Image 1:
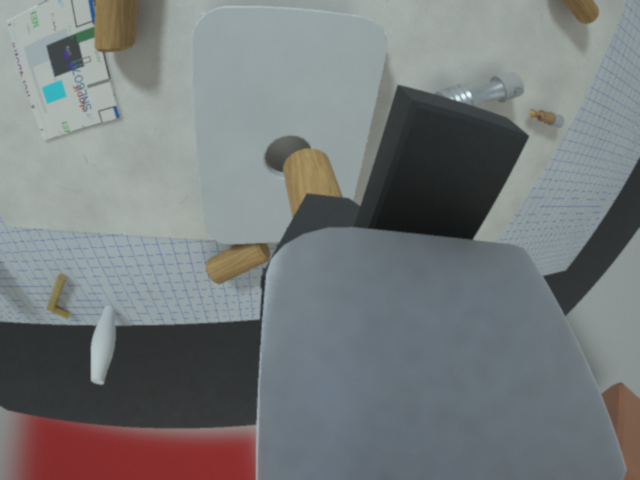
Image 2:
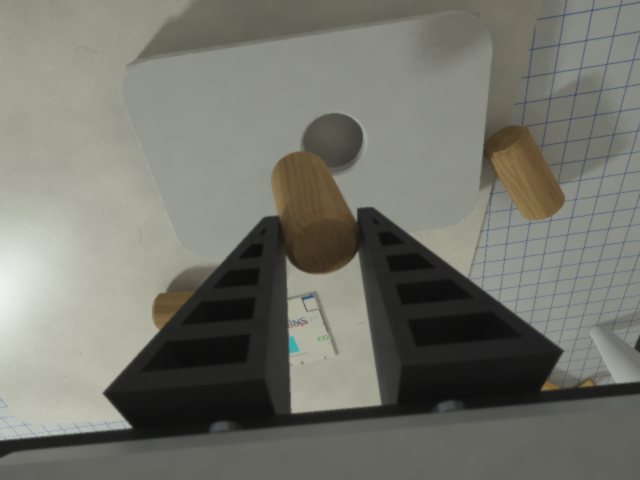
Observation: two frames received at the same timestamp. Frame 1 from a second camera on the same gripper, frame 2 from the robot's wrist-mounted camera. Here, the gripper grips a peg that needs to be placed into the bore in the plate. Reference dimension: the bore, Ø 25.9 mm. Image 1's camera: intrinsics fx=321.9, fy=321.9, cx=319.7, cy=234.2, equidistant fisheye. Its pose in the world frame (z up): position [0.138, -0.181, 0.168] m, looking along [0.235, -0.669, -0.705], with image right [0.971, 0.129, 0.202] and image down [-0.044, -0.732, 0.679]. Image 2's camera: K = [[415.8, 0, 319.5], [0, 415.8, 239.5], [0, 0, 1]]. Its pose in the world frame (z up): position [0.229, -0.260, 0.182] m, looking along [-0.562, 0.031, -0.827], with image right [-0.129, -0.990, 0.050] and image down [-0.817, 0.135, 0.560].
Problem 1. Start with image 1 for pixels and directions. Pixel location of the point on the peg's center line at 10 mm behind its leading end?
(310, 179)

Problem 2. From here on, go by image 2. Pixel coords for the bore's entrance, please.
(334, 145)

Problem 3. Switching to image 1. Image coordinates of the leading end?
(305, 164)

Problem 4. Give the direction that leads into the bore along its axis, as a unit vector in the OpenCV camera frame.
[-0.20, -0.68, 0.71]

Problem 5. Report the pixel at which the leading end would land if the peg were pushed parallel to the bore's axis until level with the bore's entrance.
(295, 134)

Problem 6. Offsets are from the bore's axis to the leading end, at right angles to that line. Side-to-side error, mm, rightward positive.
6.8 mm

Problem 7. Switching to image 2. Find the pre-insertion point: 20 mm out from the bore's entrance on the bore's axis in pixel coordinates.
(338, 164)

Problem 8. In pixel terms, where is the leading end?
(299, 177)

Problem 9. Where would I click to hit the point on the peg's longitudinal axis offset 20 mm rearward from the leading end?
(308, 202)

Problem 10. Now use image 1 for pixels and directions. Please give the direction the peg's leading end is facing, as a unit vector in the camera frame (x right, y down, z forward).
[-0.21, -0.77, 0.60]

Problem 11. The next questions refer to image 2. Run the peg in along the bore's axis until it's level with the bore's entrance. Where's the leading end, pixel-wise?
(298, 144)

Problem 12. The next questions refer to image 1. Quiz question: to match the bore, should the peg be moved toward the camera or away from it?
Away from it

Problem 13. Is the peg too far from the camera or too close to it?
Too close to the camera, by 12.8 mm.

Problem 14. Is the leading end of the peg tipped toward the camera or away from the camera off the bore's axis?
toward

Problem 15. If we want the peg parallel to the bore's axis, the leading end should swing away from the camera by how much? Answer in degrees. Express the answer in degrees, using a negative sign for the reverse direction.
8

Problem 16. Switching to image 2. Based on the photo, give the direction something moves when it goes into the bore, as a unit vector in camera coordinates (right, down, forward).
[-0.05, -0.56, 0.83]

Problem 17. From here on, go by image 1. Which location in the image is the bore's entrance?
(289, 158)

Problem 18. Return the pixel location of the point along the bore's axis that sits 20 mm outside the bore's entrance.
(294, 178)

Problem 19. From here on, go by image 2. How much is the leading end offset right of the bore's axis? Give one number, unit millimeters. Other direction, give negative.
-14.4

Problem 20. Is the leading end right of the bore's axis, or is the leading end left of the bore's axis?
left
